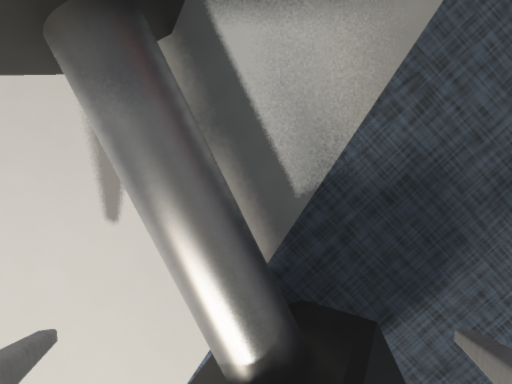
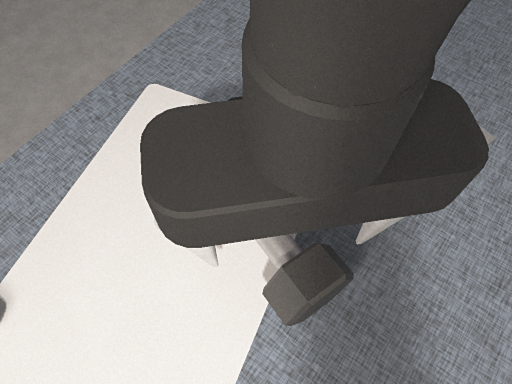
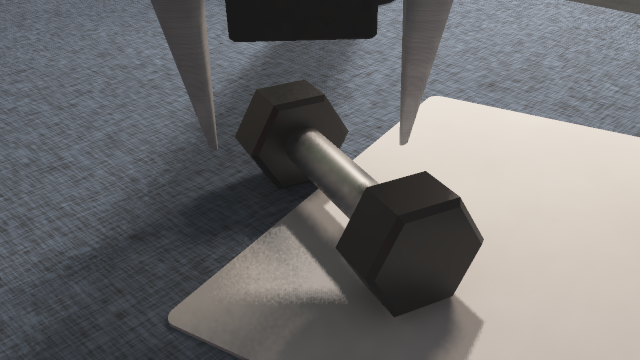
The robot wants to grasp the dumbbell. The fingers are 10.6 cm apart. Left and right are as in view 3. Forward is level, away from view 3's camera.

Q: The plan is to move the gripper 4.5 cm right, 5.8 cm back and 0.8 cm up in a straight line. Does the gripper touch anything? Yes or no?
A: No
